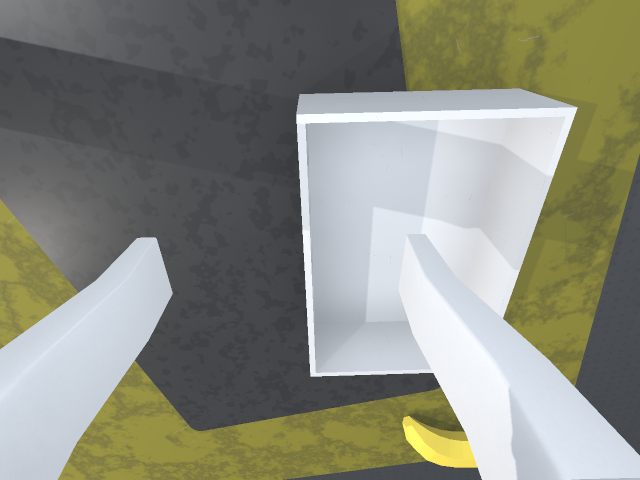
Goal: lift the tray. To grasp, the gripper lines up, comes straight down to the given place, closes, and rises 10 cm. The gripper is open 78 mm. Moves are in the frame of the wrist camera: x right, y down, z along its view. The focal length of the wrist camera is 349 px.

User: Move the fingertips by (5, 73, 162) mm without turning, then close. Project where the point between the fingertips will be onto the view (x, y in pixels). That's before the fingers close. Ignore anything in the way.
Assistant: (311, 342)

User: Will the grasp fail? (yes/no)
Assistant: yes

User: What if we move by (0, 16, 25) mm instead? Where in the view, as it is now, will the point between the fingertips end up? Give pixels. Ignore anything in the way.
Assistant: (290, 299)

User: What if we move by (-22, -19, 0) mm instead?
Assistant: (218, 208)

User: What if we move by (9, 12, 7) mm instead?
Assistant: (312, 297)

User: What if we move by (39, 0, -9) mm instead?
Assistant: (409, 267)

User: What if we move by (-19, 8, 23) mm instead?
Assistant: (243, 280)

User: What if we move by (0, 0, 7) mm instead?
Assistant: (286, 264)

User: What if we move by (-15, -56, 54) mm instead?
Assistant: (264, 140)

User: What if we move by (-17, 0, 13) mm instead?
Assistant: (241, 263)
